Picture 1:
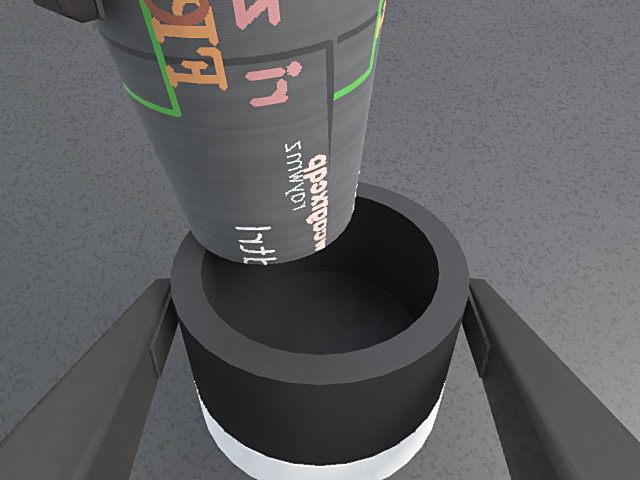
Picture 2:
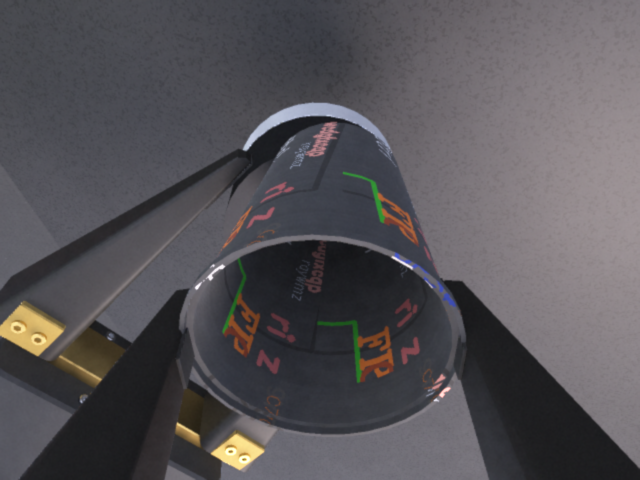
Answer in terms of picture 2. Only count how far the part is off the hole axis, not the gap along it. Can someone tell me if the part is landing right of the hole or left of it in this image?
It's landing right of it.
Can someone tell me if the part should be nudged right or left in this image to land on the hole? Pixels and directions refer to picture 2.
It should be nudged left.
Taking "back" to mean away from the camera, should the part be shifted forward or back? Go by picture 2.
back
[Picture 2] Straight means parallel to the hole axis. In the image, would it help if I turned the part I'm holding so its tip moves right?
No
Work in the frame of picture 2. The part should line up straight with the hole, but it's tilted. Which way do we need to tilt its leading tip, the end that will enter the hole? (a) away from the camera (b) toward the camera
a
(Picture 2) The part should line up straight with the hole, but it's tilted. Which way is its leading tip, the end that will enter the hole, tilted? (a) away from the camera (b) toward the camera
b
